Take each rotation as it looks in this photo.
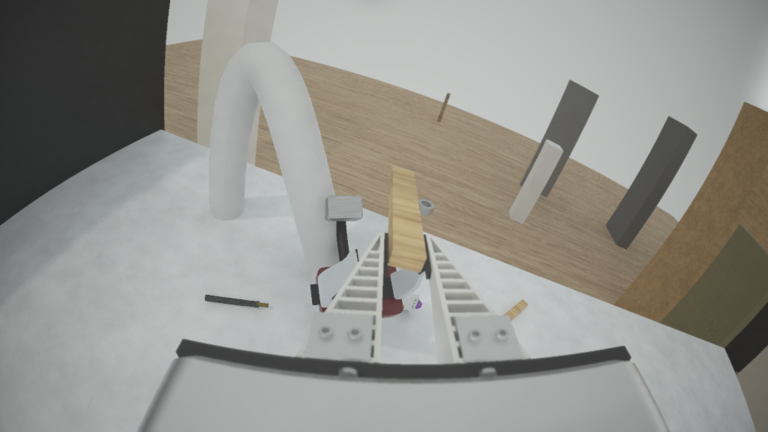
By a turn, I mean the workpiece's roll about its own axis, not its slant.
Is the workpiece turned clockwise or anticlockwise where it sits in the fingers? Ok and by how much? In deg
clockwise, 14°
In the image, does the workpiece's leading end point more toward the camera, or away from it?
away
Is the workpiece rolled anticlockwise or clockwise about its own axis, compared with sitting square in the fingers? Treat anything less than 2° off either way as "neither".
clockwise
